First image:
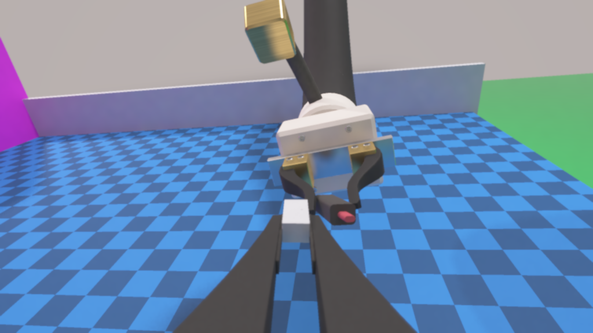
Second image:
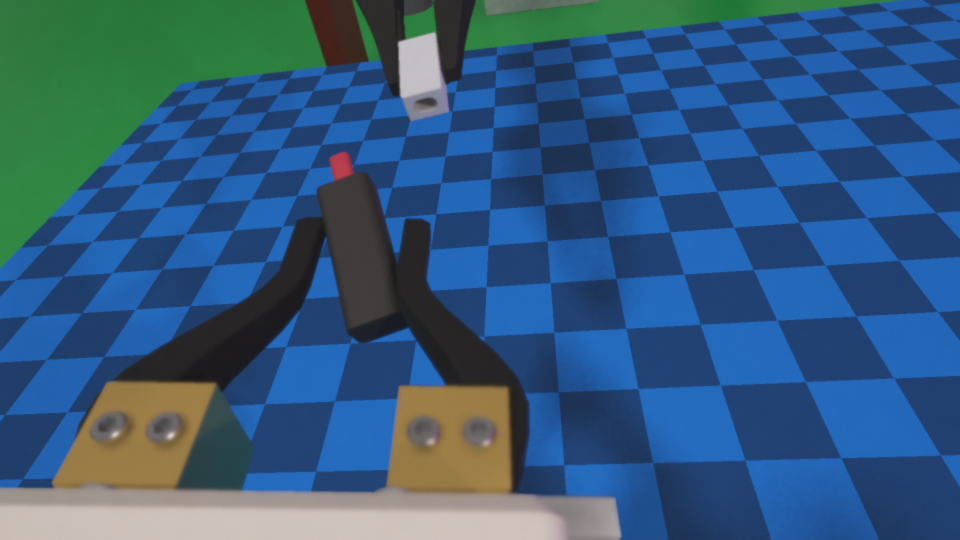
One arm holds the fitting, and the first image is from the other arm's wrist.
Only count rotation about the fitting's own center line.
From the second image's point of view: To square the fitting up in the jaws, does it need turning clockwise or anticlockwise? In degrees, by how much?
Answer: 10° clockwise
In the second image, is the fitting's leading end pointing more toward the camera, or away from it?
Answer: Away
